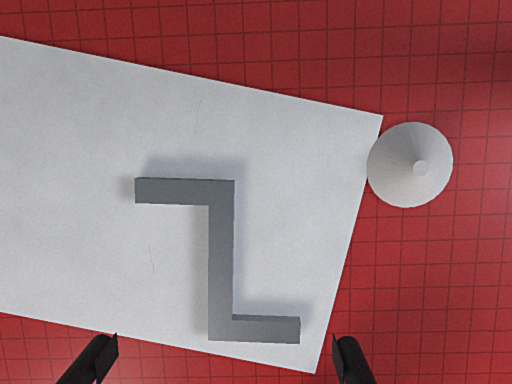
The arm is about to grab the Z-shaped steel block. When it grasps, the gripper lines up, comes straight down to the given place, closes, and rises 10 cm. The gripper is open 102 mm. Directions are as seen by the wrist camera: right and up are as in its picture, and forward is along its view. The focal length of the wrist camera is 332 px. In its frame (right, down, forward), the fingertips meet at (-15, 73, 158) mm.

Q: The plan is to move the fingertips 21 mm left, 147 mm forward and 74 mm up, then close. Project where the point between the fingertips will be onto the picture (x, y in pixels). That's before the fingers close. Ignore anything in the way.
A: (216, 190)

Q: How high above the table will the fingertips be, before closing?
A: 7 mm

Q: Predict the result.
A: A finger hits the Z-shaped steel block on the way in.

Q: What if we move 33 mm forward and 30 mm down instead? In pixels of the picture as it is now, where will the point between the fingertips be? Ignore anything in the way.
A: (229, 370)

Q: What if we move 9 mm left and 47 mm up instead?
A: (206, 246)

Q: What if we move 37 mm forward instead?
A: (230, 315)
